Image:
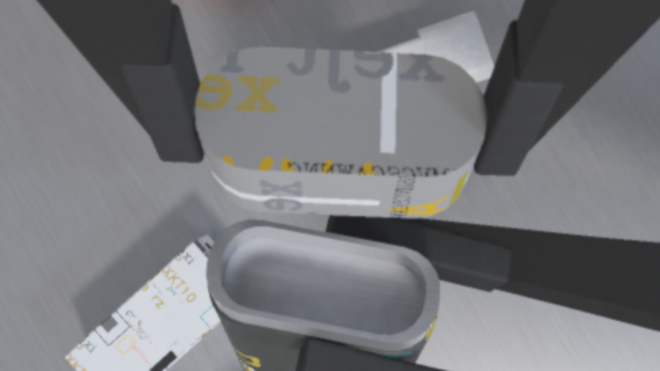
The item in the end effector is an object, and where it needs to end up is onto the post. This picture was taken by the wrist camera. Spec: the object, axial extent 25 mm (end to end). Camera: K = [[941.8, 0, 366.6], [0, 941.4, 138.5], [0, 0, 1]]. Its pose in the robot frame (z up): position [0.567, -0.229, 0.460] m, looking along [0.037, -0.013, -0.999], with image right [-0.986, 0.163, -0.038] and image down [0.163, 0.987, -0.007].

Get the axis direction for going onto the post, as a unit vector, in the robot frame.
[0.14, 0.36, -0.92]

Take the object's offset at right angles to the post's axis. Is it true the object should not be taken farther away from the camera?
Yes

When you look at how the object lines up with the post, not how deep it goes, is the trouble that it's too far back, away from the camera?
Yes

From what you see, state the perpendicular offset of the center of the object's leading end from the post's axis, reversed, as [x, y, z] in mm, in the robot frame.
[6.2, 21.4, 9.4]

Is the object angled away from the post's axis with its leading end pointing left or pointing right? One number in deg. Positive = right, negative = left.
0.0

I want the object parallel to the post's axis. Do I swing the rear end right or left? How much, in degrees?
0.0°

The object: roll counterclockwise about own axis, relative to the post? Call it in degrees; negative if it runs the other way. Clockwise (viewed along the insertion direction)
+9.1

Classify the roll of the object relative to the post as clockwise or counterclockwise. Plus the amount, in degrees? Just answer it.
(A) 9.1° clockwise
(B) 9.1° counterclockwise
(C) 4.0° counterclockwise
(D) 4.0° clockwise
B

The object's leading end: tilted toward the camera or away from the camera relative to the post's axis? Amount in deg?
0.0°

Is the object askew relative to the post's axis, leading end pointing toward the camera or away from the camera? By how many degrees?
0.0°

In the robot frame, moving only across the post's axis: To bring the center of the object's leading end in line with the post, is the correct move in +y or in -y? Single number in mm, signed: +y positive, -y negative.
+21.4
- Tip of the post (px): (323, 279)
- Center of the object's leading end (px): (339, 158)
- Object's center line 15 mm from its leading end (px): (340, 130)
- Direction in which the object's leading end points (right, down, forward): [-0.04, 0.39, 0.92]
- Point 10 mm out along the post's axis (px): (323, 267)
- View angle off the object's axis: 21.7°

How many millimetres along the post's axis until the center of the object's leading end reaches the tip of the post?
Hard to tell from nearly end-on: about 0 to 18 mm. A look from the side would help.
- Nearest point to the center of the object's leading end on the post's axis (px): (323, 268)
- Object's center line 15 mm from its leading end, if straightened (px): (340, 130)
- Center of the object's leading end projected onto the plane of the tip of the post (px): (338, 174)
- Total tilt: 0.0°
